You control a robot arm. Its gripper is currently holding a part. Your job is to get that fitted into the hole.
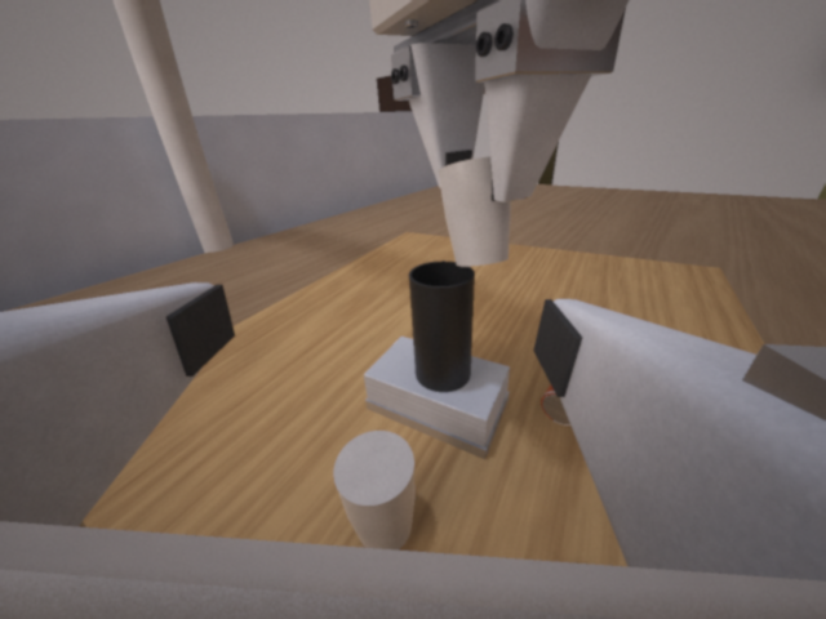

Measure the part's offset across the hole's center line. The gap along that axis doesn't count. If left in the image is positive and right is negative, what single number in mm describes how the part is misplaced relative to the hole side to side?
-18.6 mm
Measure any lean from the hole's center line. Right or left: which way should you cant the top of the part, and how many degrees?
Right, 7 degrees
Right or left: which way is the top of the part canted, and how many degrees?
Left, 7 degrees
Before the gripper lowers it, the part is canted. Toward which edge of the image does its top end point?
Left
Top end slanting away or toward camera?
away
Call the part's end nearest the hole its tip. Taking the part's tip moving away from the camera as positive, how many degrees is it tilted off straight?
-15°
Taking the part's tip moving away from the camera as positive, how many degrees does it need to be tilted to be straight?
15°
